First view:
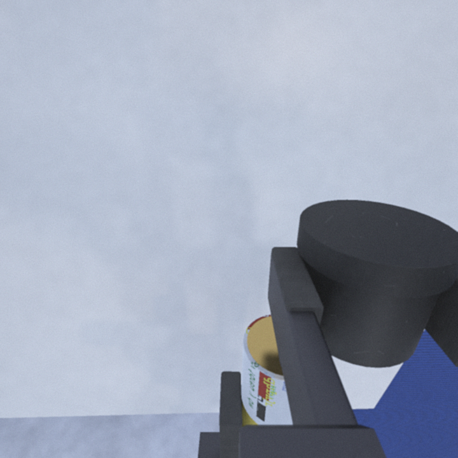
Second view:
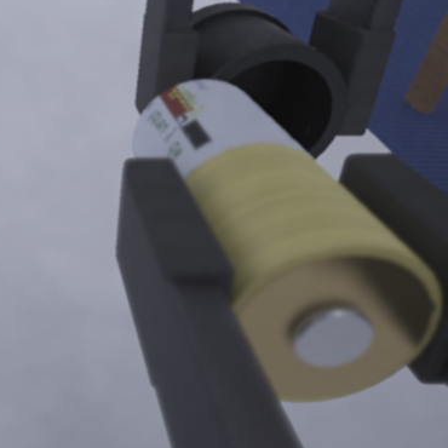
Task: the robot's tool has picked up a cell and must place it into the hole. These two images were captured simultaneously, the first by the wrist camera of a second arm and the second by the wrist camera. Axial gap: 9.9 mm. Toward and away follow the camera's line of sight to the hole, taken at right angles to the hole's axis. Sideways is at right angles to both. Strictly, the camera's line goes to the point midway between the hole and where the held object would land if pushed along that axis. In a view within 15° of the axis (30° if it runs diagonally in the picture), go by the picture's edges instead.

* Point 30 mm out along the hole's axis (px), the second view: (347, 194)
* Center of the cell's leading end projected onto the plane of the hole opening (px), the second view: (180, 117)
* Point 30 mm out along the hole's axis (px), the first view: (333, 381)
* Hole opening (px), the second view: (268, 118)
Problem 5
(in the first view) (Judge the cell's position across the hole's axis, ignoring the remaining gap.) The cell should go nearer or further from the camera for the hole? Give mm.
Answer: Further, 8 mm.
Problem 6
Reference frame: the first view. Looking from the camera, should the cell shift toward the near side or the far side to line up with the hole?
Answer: Far side
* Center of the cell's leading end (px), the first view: (283, 342)
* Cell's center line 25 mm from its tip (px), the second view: (244, 209)
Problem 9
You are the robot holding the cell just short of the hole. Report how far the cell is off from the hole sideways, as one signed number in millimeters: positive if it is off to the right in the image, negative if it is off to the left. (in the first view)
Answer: -18 mm
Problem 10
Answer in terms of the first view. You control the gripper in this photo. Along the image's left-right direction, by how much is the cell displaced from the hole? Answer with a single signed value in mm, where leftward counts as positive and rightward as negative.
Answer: +18 mm
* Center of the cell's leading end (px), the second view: (194, 138)
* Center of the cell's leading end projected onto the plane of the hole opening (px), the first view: (286, 319)
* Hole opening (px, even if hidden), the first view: (350, 318)
